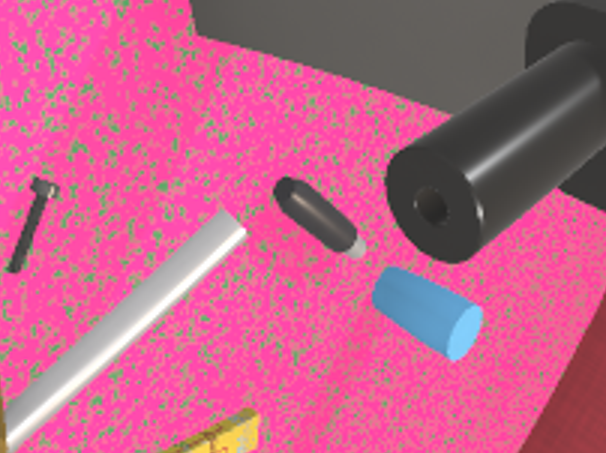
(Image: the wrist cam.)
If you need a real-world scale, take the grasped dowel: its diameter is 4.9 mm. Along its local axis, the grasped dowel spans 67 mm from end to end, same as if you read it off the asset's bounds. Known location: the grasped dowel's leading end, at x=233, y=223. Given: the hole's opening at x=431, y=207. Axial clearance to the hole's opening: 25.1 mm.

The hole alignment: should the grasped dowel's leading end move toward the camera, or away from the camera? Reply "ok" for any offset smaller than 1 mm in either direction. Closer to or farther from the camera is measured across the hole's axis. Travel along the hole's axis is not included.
toward
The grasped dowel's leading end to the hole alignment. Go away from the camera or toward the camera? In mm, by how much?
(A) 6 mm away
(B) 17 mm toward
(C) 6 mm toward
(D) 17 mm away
C
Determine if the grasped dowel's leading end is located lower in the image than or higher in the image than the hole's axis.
higher
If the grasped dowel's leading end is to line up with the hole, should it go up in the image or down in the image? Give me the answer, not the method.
down
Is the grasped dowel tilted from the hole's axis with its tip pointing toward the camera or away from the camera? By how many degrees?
toward, 20.4 deg
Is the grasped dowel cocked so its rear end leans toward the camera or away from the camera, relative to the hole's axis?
away
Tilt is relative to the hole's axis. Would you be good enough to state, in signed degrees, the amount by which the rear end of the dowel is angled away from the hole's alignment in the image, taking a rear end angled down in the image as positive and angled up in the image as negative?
+9.7°
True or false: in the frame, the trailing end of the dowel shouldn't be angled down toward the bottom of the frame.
True
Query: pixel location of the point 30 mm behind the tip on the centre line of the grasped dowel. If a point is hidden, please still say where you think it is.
x=61, y=382
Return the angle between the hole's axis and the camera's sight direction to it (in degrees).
46.3 deg
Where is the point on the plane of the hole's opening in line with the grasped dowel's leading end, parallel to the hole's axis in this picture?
x=357, y=147
